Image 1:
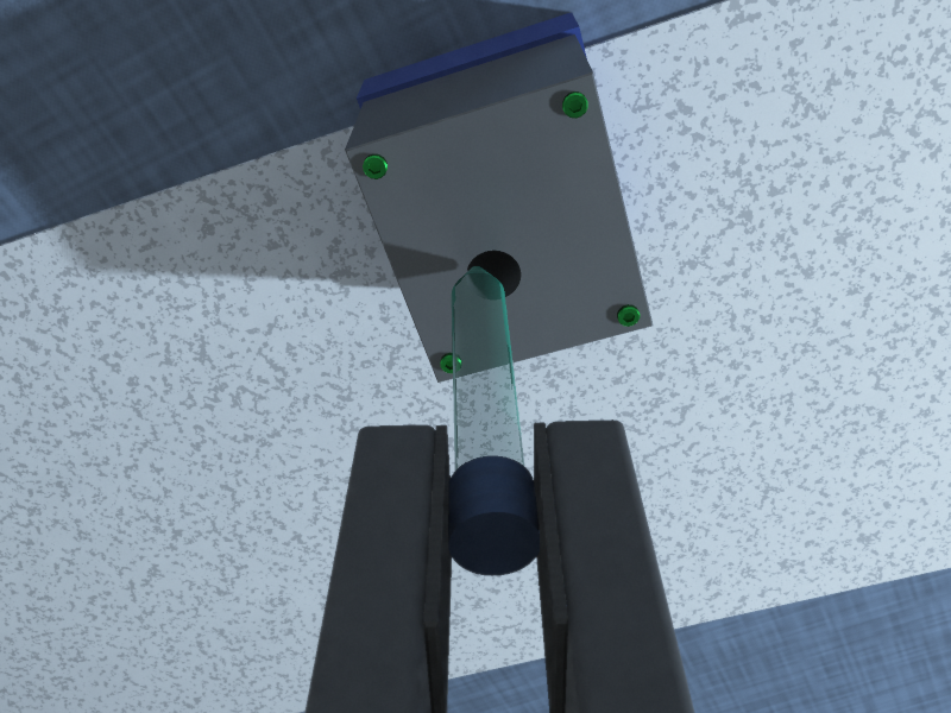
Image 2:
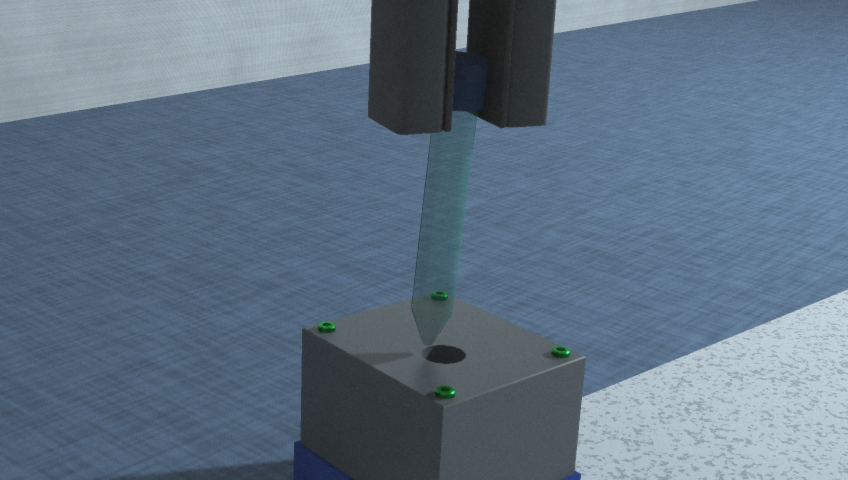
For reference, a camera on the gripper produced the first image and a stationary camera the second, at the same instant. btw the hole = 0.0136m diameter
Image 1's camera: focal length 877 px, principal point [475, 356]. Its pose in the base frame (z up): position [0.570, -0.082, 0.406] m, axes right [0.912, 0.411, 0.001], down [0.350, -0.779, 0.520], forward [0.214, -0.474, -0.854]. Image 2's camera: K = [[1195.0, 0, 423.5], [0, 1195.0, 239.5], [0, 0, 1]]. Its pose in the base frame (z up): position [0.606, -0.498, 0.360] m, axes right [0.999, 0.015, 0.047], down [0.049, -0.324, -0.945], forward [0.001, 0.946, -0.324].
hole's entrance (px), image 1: [493, 275]
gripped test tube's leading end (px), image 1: [476, 271]
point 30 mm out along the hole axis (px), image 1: [496, 336]
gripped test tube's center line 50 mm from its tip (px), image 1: [485, 399]
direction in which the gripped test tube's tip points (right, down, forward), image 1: [-0.03, -0.58, 0.81]
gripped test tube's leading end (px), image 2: [427, 343]
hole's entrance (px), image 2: [443, 354]
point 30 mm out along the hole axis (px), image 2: [448, 260]
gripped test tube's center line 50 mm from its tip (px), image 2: [446, 187]
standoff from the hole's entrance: 3 mm
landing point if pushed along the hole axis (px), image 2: [427, 352]
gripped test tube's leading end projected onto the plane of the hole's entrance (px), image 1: [476, 266]

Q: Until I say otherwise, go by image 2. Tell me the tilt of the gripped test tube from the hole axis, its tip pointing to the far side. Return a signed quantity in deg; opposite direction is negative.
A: 3

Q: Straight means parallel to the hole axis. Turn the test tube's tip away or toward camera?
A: toward

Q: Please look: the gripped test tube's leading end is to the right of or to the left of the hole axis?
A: left

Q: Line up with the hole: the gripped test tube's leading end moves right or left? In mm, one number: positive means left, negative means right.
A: -5

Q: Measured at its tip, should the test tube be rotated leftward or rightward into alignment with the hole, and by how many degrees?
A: Rightward, 3°

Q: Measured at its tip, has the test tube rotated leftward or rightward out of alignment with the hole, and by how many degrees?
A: Leftward, 3°

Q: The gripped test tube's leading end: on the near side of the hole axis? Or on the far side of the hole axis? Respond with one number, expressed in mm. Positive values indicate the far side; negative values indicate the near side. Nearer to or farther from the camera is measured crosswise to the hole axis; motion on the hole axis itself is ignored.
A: 1

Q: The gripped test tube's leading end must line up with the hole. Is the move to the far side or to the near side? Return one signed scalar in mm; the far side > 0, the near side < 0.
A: -1

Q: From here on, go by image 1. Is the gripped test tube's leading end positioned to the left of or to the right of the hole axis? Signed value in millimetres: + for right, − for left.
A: -4

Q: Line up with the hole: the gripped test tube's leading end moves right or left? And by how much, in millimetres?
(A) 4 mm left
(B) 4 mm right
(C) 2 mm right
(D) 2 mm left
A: B

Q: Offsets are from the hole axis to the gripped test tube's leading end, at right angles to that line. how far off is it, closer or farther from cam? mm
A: closer, 3 mm

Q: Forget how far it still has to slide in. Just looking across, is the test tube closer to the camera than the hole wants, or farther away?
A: closer

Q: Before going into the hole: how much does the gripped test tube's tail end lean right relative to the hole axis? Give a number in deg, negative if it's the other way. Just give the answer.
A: 2
